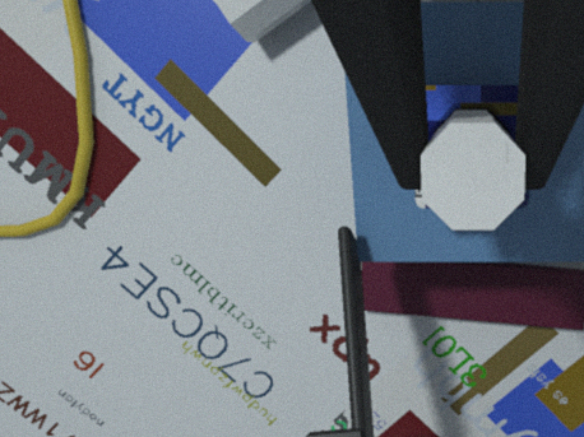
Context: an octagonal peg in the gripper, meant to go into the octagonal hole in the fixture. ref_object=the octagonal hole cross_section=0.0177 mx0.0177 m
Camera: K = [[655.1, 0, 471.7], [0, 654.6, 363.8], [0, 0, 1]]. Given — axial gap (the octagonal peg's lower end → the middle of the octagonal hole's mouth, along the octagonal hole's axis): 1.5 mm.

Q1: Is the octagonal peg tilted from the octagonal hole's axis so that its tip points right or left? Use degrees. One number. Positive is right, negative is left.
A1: -0.4
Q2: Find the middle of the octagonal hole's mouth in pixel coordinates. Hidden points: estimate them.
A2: (472, 149)
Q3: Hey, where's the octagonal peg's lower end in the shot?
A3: (471, 149)
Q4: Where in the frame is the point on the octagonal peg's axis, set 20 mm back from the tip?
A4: (471, 158)
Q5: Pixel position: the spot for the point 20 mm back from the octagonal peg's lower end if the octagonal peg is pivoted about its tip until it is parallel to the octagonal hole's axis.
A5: (471, 158)
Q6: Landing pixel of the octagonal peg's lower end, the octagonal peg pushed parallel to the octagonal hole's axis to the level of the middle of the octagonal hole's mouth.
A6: (471, 148)
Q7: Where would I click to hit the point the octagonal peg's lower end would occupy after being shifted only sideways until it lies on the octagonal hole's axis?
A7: (472, 149)
